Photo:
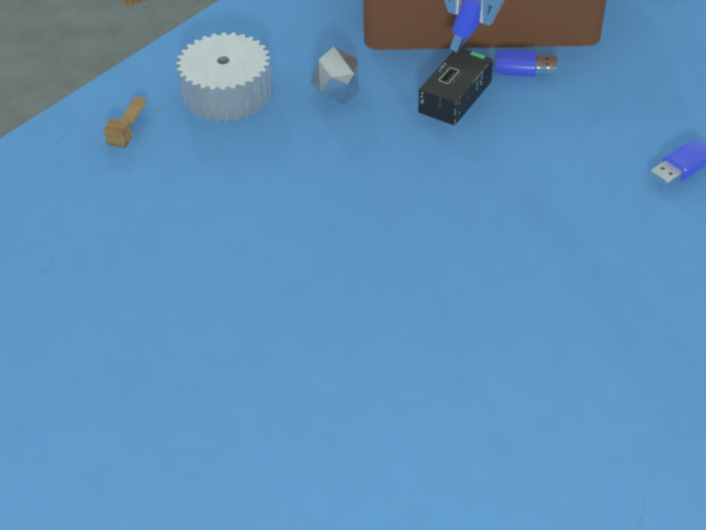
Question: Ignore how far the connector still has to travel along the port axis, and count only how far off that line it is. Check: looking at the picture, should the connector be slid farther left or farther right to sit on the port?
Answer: Farther left
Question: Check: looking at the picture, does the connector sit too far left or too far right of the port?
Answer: Too far right
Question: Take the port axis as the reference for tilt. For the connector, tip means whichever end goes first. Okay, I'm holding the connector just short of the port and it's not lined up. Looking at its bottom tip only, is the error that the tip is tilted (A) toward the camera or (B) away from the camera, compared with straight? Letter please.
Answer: B
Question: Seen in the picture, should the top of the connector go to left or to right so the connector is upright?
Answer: left
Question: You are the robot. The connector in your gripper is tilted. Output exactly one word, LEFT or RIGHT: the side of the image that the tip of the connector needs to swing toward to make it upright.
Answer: RIGHT
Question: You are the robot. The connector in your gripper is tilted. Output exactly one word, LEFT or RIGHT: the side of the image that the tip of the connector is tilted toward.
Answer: LEFT
